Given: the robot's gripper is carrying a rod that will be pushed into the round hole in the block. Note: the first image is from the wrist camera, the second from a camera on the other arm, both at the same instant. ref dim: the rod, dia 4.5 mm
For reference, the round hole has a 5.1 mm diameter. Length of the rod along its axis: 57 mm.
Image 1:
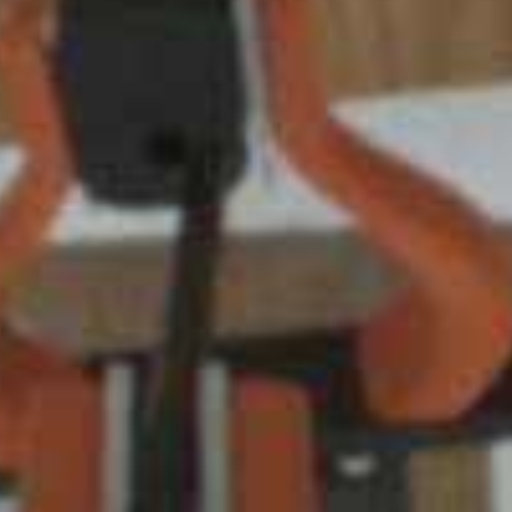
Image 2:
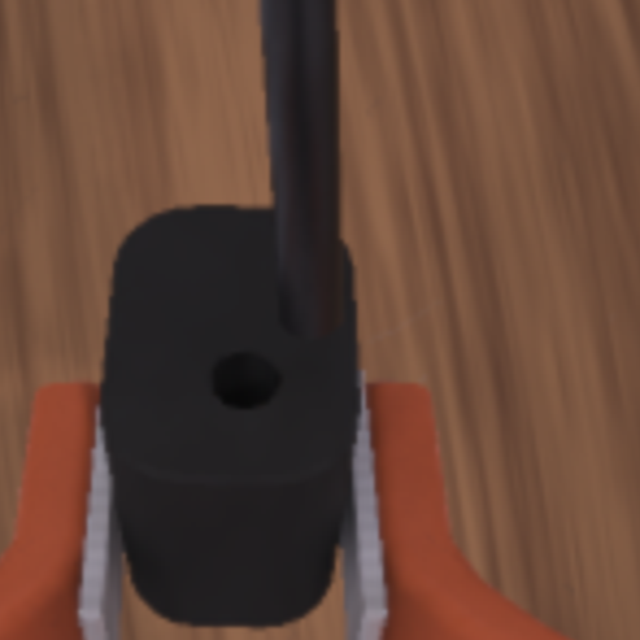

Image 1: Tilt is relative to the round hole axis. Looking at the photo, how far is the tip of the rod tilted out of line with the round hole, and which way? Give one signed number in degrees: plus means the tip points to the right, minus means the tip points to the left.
5°

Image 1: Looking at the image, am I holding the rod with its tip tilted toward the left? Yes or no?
No
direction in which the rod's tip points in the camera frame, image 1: [0.07, -0.64, 0.76]
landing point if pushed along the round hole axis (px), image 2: (307, 358)
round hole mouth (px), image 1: (168, 150)
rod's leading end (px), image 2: (310, 316)
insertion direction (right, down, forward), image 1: [-0.02, -0.74, 0.67]
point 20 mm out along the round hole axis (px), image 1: (167, 276)
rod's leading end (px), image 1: (210, 161)
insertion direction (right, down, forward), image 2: [0.01, 0.55, 0.83]
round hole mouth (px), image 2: (244, 378)
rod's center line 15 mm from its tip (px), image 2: (304, 143)

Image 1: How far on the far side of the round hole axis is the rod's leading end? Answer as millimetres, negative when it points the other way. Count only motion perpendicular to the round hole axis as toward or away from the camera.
-2.4
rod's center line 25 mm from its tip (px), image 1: (190, 302)

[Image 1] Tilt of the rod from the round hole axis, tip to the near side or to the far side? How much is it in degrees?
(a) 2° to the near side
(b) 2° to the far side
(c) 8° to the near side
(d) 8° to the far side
d

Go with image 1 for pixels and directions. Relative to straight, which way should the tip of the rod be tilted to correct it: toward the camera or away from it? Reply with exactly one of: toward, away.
toward
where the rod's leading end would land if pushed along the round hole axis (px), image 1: (209, 131)
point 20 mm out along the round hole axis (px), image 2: (246, 190)

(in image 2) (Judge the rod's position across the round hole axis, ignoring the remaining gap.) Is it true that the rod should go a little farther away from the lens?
No
